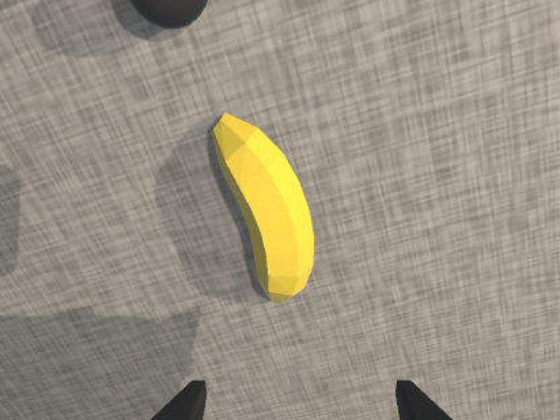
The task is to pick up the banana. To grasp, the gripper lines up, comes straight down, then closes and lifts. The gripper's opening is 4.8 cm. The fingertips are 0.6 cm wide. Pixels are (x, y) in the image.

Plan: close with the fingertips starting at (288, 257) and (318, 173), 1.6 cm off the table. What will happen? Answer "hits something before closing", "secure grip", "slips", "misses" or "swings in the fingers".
hits something before closing
